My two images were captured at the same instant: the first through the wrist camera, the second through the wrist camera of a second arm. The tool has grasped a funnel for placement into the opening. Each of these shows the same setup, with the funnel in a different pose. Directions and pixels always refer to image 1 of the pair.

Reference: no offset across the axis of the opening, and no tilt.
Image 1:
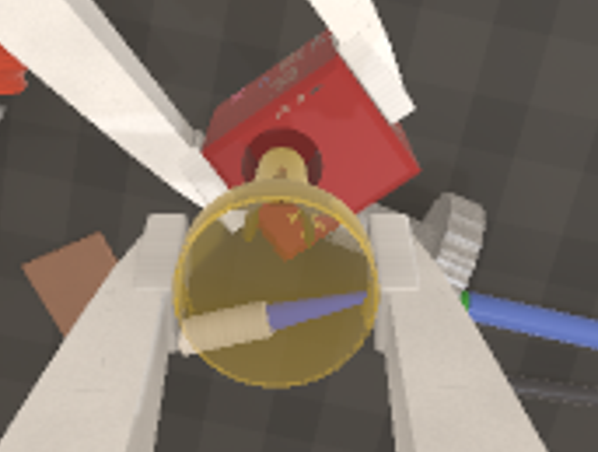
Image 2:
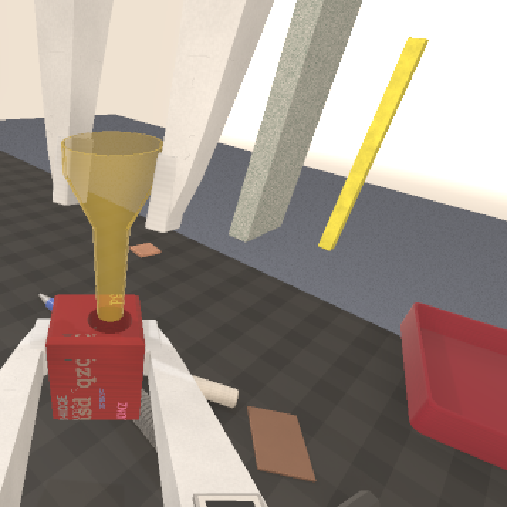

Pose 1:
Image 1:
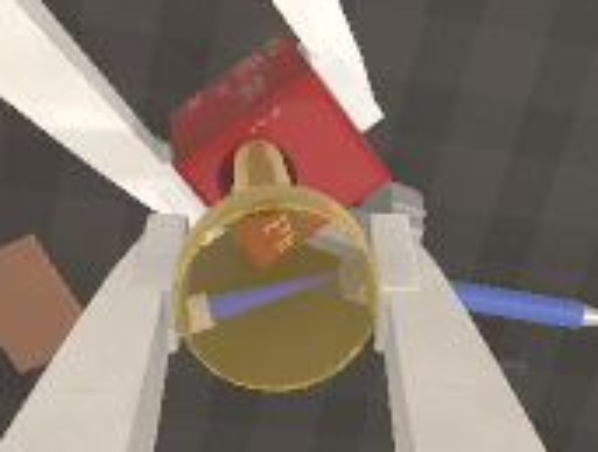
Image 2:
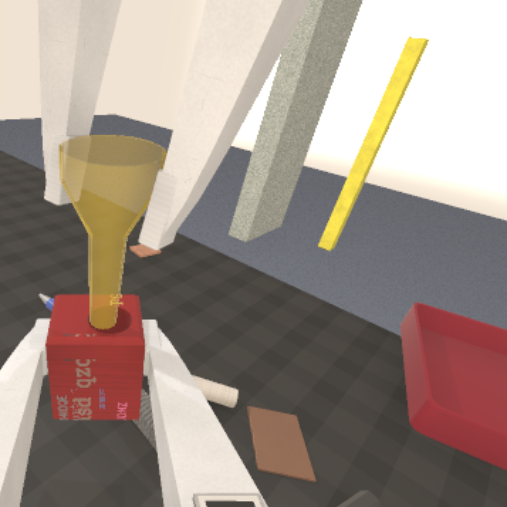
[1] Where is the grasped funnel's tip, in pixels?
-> [258, 163]
